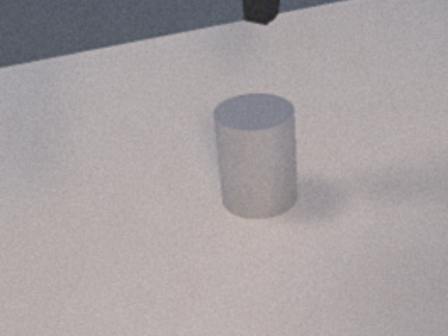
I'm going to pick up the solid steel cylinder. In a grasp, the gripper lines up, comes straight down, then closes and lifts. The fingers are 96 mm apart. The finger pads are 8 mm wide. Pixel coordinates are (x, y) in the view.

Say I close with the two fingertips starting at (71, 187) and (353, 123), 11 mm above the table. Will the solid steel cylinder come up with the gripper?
No
